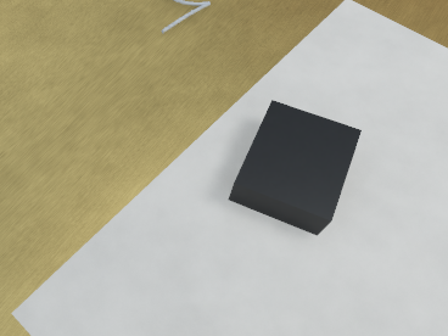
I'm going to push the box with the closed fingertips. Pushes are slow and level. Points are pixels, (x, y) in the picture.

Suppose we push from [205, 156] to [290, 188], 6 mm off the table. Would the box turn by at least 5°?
Yes.

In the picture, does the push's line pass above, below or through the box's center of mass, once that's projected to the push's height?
Below it

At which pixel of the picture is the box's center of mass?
[293, 165]

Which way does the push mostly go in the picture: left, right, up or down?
right
